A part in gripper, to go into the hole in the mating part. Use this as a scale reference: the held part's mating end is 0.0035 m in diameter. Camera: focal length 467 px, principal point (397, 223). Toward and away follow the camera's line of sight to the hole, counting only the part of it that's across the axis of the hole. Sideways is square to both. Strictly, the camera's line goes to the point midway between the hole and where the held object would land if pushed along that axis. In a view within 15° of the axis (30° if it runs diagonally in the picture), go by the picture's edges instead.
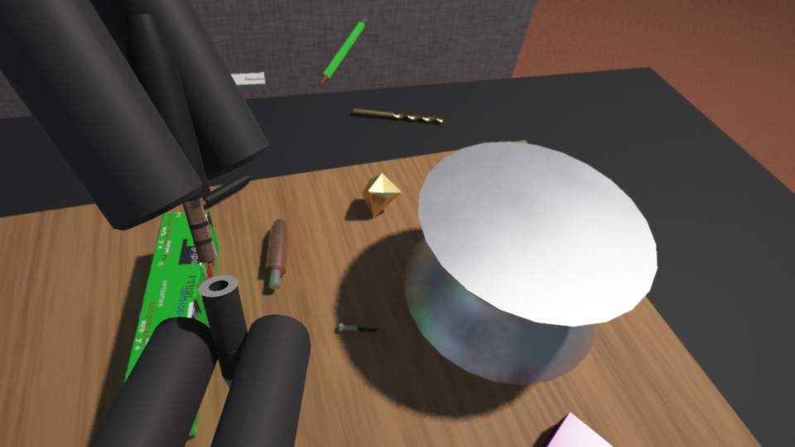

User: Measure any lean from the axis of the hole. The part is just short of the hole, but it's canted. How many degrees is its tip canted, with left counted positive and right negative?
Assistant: -2°
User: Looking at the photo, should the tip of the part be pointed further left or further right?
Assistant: It should be pointed further left.
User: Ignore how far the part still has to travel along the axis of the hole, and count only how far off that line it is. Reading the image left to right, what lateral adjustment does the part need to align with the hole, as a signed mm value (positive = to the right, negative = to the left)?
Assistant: +1 mm
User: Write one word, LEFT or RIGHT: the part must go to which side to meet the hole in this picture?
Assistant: RIGHT
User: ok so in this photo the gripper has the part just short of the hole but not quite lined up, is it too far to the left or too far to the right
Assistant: too far to the left
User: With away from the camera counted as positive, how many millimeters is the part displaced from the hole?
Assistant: -1 mm
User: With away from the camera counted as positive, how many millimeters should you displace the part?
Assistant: 1 mm
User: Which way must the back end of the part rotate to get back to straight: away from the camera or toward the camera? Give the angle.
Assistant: Toward the camera, 9°
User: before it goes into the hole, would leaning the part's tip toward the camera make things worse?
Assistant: yes
